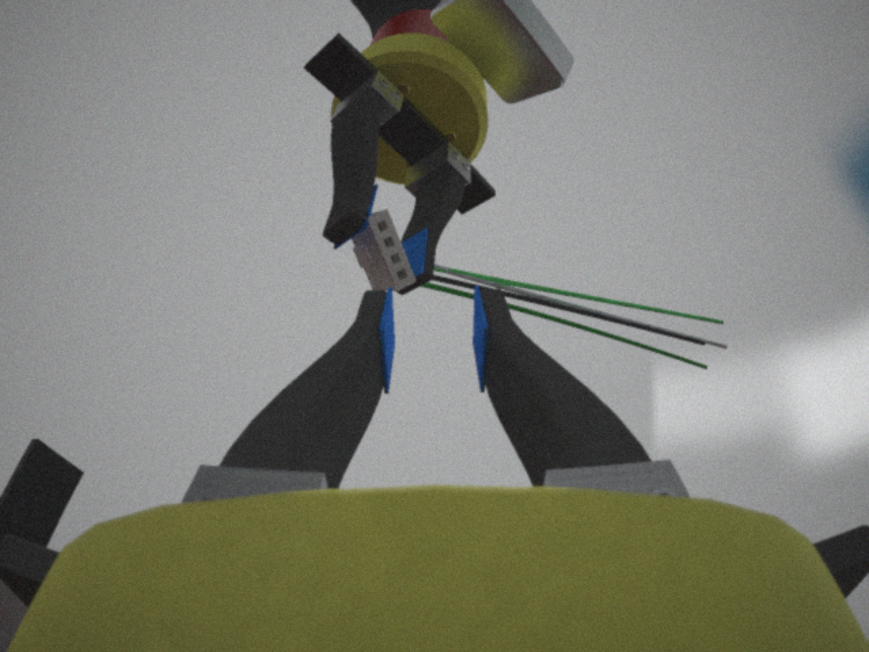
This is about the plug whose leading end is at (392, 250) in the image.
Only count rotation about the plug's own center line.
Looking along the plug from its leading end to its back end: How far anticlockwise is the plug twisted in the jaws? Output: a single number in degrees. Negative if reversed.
-32
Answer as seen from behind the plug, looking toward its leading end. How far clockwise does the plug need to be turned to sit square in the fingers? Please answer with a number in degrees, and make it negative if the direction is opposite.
32
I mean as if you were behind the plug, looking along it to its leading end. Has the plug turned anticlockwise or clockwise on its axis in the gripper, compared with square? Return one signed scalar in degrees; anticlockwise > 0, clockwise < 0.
32
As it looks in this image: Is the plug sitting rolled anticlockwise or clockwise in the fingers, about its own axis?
Clockwise
